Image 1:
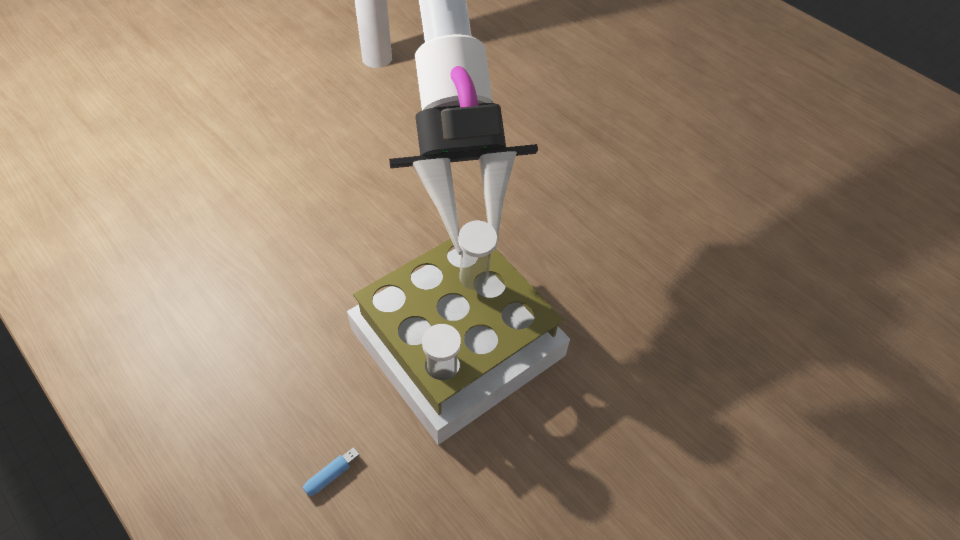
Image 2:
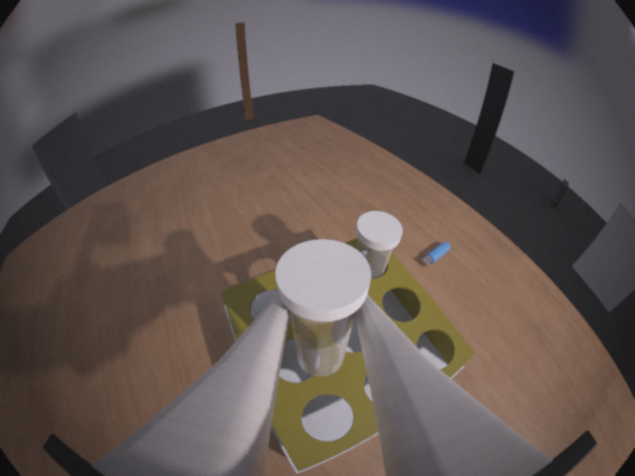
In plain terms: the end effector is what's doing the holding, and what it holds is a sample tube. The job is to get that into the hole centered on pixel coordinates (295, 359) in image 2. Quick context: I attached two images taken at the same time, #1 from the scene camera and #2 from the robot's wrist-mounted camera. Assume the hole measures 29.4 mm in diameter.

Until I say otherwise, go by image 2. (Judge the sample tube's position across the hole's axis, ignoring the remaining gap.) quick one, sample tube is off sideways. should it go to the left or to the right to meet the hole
to the left

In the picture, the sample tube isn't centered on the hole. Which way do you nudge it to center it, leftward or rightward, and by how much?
Leftward, 14.7 mm

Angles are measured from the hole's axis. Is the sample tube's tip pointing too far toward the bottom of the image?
Yes

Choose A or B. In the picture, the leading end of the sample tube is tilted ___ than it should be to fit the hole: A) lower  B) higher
A

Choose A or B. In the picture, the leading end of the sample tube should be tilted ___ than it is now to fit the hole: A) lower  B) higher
B
